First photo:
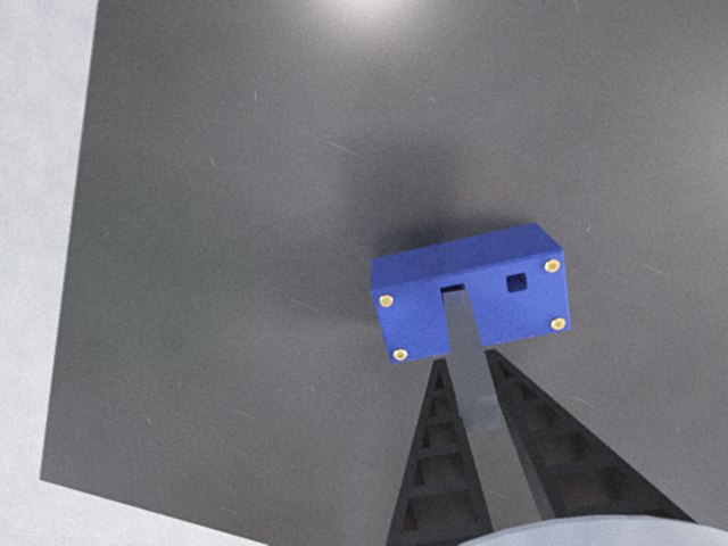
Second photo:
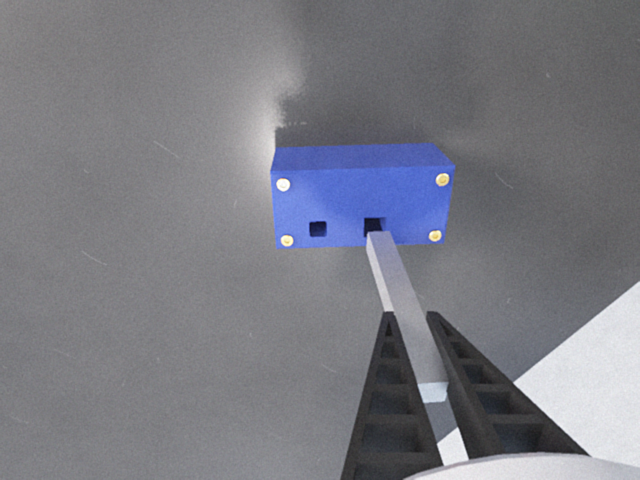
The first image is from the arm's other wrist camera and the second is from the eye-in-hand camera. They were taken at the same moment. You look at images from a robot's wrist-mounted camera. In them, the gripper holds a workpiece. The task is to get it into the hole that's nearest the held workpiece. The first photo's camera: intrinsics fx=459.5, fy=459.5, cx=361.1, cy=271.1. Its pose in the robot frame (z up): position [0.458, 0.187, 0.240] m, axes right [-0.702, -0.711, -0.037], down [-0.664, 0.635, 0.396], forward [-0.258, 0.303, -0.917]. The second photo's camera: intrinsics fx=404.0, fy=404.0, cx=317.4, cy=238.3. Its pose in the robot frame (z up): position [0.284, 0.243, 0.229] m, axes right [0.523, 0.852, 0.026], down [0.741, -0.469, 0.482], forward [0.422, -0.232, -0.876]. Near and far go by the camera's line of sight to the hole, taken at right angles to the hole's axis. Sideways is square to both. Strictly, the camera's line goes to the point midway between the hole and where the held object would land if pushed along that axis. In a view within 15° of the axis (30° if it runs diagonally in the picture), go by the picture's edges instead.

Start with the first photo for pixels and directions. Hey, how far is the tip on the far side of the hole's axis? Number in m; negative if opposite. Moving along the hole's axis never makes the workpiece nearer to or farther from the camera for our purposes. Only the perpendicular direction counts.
-0.002
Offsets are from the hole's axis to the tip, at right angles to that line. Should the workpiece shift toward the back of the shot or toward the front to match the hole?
Toward the back
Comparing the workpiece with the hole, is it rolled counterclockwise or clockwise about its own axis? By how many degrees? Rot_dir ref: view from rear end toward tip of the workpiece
1° clockwise
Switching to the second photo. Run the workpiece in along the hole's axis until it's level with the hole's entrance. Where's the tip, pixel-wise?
[374, 230]
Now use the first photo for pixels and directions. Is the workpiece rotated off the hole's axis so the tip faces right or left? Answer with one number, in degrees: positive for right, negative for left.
3
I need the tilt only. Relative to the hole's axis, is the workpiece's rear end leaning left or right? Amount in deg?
3° left
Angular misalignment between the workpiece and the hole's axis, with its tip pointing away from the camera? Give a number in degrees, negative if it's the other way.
7
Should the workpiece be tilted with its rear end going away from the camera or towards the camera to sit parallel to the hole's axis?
Away
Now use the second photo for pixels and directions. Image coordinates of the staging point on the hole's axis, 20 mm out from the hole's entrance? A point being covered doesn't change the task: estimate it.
[381, 249]
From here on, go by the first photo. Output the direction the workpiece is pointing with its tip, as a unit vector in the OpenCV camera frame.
[0.12, -0.30, 0.95]
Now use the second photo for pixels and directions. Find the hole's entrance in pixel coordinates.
[374, 227]
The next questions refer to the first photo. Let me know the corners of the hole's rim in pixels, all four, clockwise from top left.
[439, 287], [464, 282], [468, 304], [444, 308]
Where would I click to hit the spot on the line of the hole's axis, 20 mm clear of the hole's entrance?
[461, 319]
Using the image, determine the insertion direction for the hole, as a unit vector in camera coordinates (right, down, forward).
[0.04, -0.40, 0.92]
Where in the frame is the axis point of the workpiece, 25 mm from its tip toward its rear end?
[461, 327]
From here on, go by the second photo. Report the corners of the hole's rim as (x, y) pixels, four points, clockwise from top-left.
[364, 217], [386, 217], [385, 236], [363, 237]
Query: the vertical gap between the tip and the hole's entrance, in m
0.009
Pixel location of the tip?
[377, 240]
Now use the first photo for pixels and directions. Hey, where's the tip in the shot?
[456, 302]
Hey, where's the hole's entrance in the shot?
[454, 296]
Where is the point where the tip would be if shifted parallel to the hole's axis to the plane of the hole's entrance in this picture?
[453, 292]
